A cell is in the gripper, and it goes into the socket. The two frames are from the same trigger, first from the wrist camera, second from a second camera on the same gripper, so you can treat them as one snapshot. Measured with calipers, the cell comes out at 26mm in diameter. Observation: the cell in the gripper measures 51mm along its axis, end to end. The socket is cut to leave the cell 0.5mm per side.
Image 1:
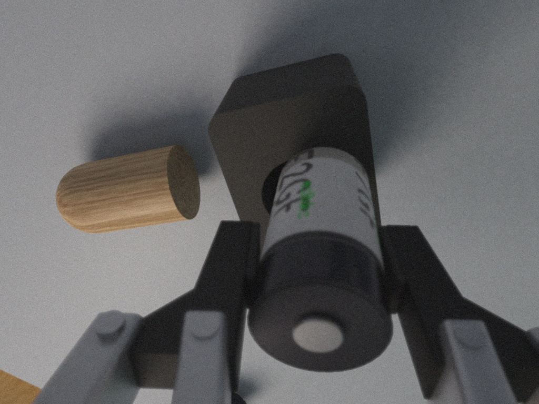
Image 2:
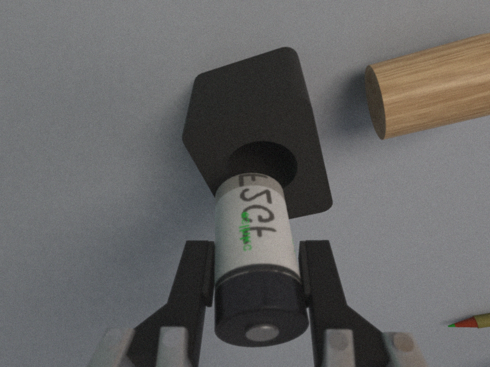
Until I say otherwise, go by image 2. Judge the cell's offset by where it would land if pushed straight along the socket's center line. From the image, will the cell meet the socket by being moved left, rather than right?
No
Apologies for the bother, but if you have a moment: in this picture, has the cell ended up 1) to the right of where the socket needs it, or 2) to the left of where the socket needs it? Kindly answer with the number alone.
2
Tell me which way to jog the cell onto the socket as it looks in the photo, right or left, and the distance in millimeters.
Right, 5.0 millimeters
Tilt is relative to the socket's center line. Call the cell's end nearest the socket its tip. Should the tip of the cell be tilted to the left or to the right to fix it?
The tip should be tilted to the right.
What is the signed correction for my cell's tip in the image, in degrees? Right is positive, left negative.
3°
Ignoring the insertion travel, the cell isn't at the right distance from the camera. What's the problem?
It's too far from the camera.
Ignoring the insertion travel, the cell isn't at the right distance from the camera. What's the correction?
Bring it closer to the camera.
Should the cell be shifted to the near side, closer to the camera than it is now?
Yes
